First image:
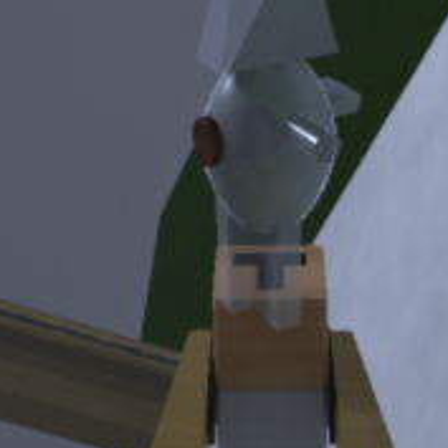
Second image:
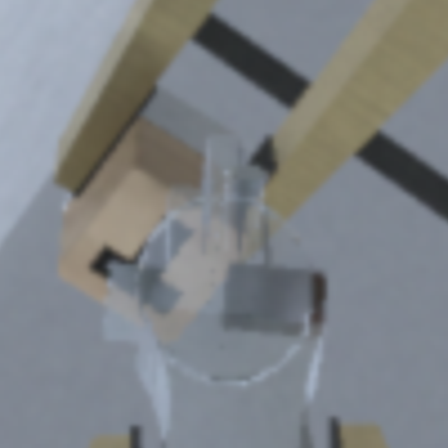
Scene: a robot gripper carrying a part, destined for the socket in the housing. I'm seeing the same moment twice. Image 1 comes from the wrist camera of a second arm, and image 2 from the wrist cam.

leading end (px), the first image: x=270, y=310
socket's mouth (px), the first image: x=269, y=271
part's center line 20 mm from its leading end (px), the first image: x=269, y=171
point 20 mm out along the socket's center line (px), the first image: x=268, y=141
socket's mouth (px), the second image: x=153, y=257
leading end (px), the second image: x=219, y=175
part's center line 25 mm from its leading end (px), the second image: x=226, y=290
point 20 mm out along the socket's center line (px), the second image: x=152, y=353
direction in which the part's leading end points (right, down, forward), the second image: [0.03, -0.29, 0.96]
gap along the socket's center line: 1.2 mm
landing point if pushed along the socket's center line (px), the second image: x=219, y=170
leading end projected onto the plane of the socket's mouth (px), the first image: x=270, y=318

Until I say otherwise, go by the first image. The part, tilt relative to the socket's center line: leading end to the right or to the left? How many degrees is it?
0.0°

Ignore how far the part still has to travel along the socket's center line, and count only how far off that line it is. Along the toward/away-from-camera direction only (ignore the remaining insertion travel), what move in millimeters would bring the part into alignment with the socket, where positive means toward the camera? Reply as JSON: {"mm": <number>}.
{"mm": -12.8}

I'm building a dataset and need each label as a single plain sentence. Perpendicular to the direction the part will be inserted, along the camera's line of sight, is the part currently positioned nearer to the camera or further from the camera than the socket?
It is positioned nearer to the camera.

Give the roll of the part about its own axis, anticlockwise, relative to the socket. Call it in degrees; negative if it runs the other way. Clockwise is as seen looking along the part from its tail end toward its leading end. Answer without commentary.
27.8

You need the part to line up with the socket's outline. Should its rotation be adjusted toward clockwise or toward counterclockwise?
It should be adjusted toward clockwise.
